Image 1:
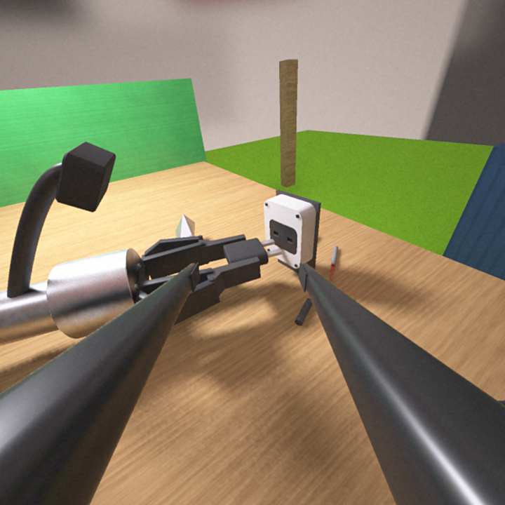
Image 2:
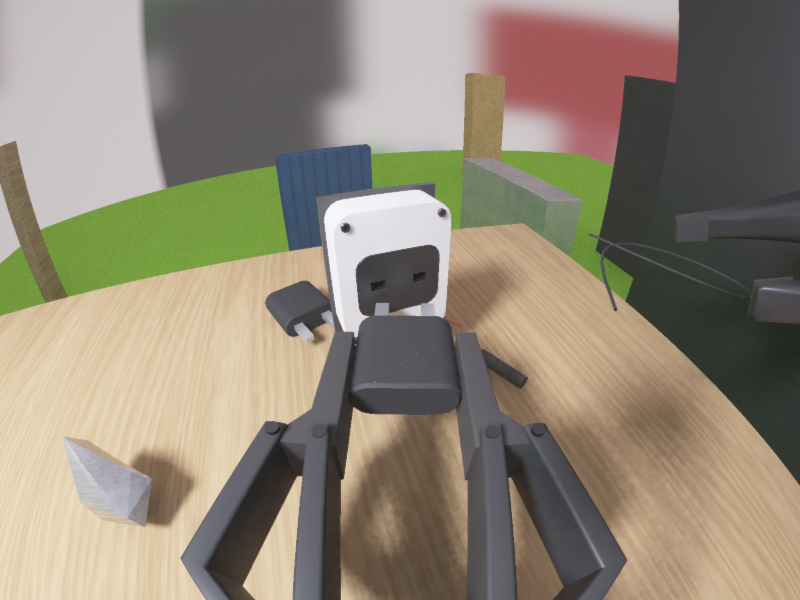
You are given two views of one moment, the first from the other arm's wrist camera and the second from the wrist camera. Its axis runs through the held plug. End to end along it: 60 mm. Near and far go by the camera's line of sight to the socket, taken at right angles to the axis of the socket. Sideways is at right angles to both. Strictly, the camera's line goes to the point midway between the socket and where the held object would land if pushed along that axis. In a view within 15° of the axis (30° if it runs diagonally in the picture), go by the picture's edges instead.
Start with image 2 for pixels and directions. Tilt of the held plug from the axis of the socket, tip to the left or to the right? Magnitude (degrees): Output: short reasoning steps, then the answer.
Tip at (405, 305)
50 mm back along its center line: (405, 382)
If it were straight, that would be at (453, 374)
The difference has a component of 42.7 px to the left
At about 2.6 px/mm, that's 42.7 / 2.6 = 16.4 mm
Its rear end leans asin(16.4 / 50) = 19° that way, so its tip points to the right
Final answer: right, 19 deg

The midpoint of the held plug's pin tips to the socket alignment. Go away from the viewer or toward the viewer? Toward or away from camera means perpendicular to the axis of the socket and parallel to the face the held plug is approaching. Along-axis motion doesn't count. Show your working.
Image 2: tip at (405, 305), socket at (399, 281)
Image 1: tip at (277, 246), socket at (282, 236)
Let g be the gap along the axis, d the offset away from image 2's camera, and s the offset to the right in image 2
s ≈ -5.0 mm
In image 2 it looks 10.9 mm out along the axis: 0.6 g + 0.8 d + 0.02 s = 10.9
In image 1 it looks 6.6 mm across the axis (down is positive): 0.98 d + 0.2 s = 6.6
Solving: g = 8.0 mm, d = 7.8 mm
Final answer: toward

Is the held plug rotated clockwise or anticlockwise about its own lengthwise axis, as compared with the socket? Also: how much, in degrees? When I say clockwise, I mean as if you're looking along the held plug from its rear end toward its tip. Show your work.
Across its tip, its midline runs from (376, 305) to (433, 306)
Matched to the socket, that would run from (376, 306) to (433, 305)
So it's rolled about 1° clockwise
Final answer: clockwise, 1 deg
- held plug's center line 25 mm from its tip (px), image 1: (257, 251)
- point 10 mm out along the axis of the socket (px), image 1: (276, 240)
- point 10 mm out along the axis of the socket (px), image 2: (407, 291)
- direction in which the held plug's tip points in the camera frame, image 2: [0.01, -0.56, 0.83]
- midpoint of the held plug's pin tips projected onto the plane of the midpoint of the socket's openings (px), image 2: (399, 297)
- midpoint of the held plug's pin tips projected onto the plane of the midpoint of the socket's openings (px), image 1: (282, 243)

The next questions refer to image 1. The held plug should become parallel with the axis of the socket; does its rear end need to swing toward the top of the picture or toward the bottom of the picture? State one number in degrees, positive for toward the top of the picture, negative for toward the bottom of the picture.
-14

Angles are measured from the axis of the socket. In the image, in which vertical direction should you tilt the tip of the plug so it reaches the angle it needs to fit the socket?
Up
